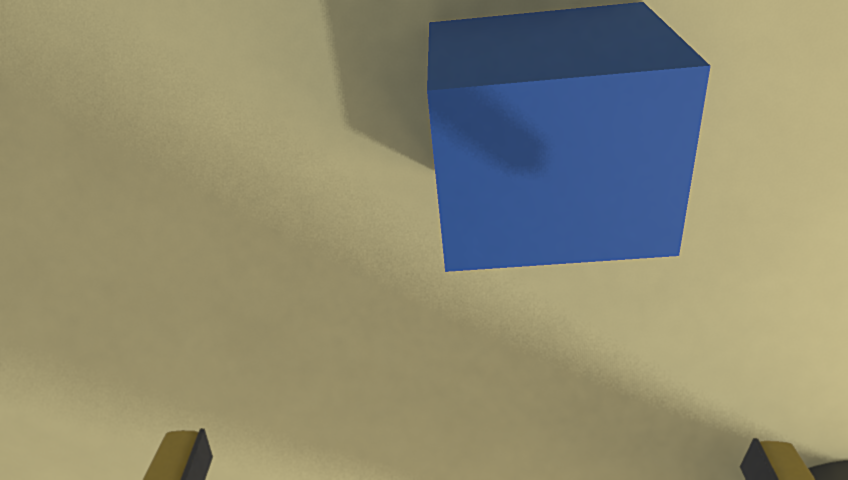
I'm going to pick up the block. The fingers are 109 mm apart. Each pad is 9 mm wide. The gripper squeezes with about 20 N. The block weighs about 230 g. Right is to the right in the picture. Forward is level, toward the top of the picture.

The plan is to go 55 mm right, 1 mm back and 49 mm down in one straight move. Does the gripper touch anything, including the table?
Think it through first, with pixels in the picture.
Path of the gripper's tip: (476, 447) to (670, 296)
Height above the table: 135 mm to 86 mm
Nothing is in the way.
Answer: No
